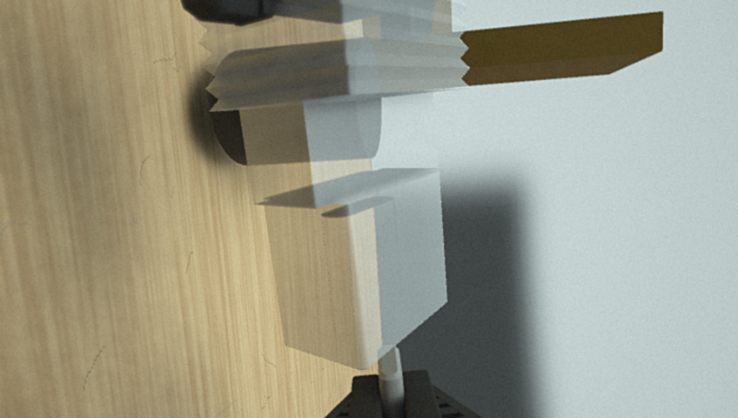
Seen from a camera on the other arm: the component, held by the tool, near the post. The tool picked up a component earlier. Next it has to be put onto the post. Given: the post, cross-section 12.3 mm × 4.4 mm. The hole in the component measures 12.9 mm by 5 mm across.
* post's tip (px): (388, 358)
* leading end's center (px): (371, 322)
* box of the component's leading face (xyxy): [281, 287, 449, 373]
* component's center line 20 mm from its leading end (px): (357, 186)
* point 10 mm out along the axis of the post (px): (384, 311)
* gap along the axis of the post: 17.5 mm
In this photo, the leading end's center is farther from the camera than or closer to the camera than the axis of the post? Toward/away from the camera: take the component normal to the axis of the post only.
closer
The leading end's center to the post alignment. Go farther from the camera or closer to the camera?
farther
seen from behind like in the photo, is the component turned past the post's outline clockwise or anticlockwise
clockwise
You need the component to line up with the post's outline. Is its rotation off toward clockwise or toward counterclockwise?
It's off toward clockwise.
